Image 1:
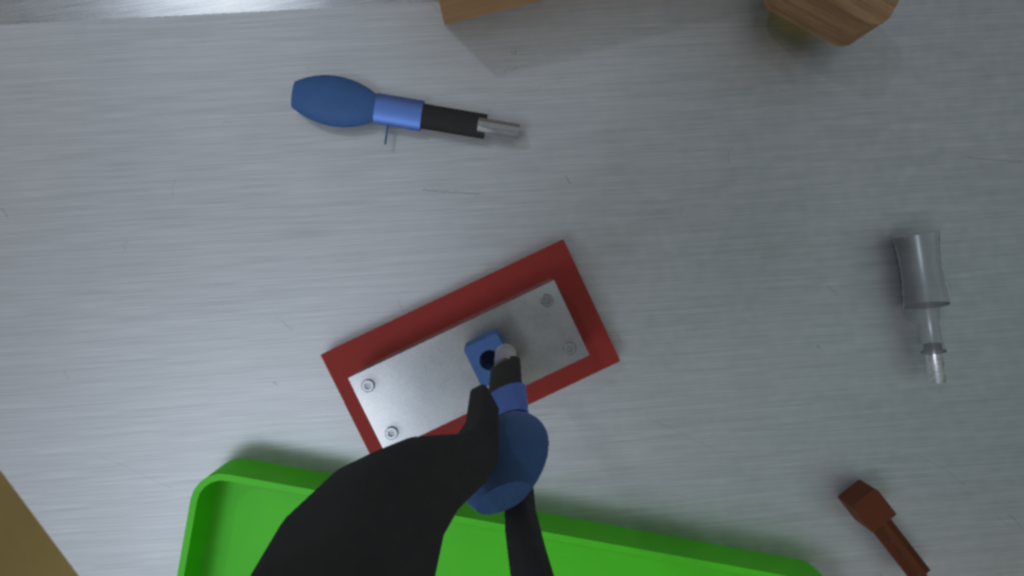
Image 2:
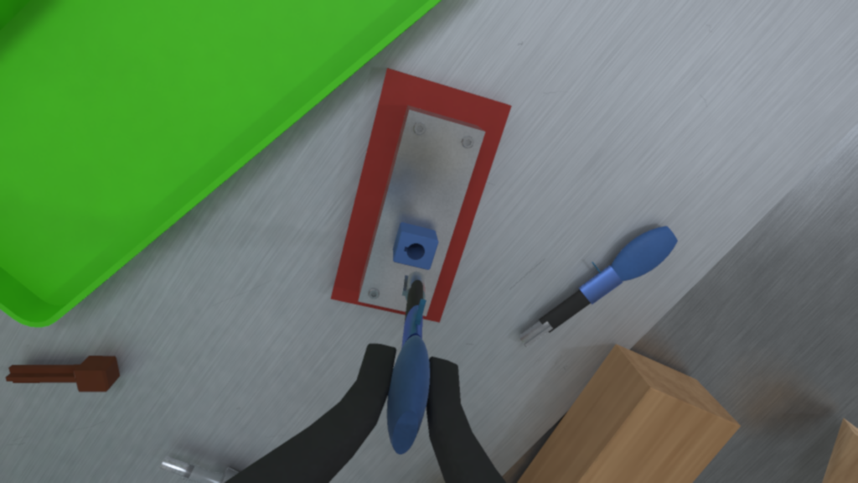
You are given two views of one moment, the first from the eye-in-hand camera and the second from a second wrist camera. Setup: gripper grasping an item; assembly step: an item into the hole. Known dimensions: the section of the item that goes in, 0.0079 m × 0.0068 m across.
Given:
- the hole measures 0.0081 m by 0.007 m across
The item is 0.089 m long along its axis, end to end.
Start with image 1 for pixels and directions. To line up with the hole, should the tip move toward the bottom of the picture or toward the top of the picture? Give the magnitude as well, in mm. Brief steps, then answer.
Tip at (505, 353), hole at (489, 360)
Gap along the axis ≈ 11.4 mm
Pushed straight in, it lands at (505, 348)
Its miss has a component of 11.9 px toward the top of the picture
Scale that way ≈ 2.91 px/mm
Offset = 11.9 / 2.91 = 4.1 mm
Final answer: down, 4.1 mm

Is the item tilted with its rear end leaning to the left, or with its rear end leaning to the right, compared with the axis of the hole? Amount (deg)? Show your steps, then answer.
Tip at (505, 353)
50 mm back along its center line: (504, 412)
If it were straight, that would be at (508, 387)
The difference has a component of 4.3 px to the left
At about 4.23 px/mm, that's 4.3 / 4.23 = 1.0 mm
Its rear end leans asin(1.0 / 50) = 1° that way, so its tip points to the right
Final answer: left, 1°

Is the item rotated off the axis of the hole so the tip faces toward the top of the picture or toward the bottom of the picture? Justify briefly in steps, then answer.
Tip at (505, 353)
50 mm back along its center line: (504, 412)
If it were straight, that would be at (508, 387)
The difference has a component of 25.4 px toward the bottom of the picture
At about 4.18 px/mm, that's 25.4 / 4.18 = 6.1 mm
Its rear end leans asin(6.1 / 50) = 7° that way, so its tip points toward the top of the picture
Final answer: up
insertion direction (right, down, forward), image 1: [-0.03, -0.05, 1.00]
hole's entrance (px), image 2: (415, 251)
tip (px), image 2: (416, 279)
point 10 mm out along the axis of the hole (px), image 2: (417, 261)
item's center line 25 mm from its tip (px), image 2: (414, 306)
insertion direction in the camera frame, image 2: [-0.08, -0.35, 0.93]
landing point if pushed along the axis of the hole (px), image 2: (414, 267)

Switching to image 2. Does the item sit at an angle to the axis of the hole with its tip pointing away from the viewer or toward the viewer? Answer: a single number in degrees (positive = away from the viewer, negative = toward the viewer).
6

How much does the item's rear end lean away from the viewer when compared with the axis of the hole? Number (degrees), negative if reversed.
-6
